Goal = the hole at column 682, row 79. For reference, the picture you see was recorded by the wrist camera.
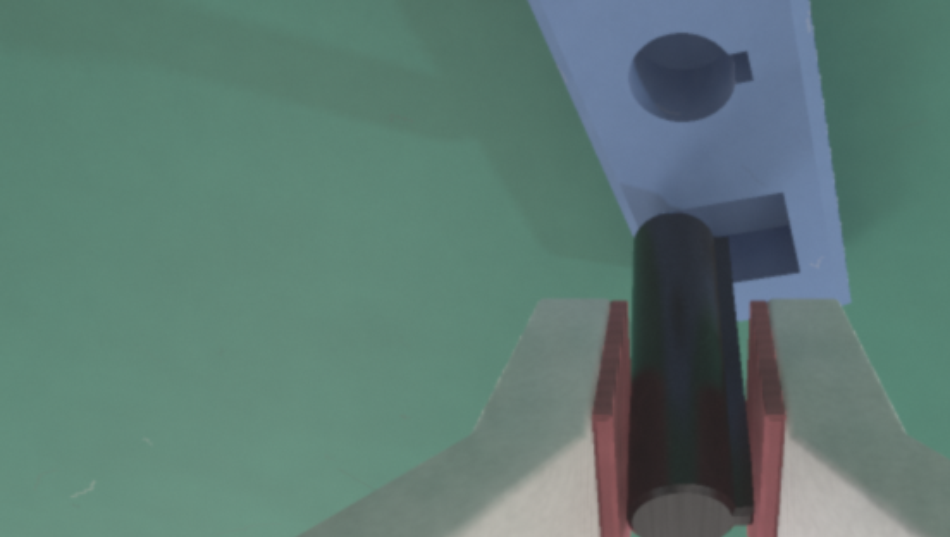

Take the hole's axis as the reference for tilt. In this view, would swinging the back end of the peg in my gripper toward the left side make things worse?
No
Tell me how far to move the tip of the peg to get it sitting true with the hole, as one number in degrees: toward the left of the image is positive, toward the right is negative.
-2°
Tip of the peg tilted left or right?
Left
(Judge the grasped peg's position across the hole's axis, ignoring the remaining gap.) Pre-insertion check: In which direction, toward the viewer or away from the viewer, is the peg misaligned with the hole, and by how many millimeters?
Away from the viewer, 23.5 mm
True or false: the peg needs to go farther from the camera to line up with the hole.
False
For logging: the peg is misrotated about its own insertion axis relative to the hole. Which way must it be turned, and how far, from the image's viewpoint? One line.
counterclockwise 14 degrees
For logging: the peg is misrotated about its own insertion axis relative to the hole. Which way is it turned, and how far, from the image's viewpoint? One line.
clockwise 14 degrees
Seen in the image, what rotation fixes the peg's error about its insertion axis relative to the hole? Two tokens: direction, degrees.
anticlockwise 14
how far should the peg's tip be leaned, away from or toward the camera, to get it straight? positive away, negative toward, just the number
-11°
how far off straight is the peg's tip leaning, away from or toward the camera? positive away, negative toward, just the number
+11°
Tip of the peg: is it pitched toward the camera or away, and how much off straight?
Away, 11°
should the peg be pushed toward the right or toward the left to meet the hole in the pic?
toward the right
